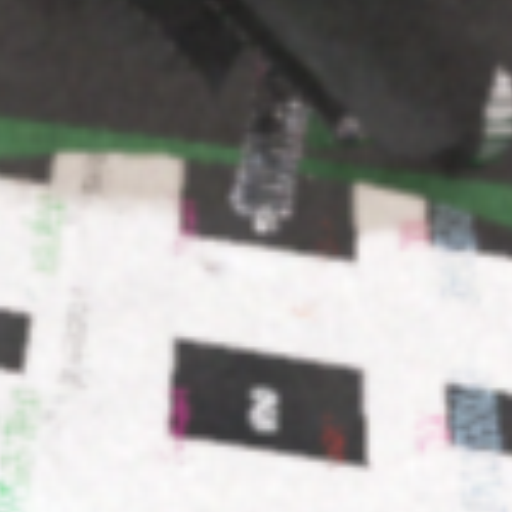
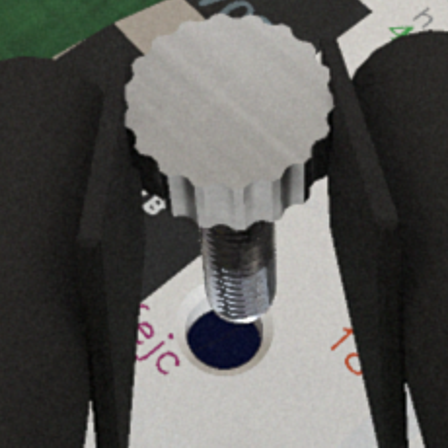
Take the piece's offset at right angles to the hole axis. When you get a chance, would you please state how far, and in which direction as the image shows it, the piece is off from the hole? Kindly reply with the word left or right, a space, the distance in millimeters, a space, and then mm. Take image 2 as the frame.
right 1 mm
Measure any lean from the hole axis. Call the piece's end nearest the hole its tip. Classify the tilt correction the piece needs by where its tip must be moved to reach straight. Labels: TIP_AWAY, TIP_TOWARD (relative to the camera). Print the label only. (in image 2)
TIP_AWAY
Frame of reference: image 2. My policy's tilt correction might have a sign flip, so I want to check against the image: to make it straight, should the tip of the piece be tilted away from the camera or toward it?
The tip should be tilted away from the camera.
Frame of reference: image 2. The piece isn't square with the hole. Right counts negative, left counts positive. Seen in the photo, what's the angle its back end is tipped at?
3°
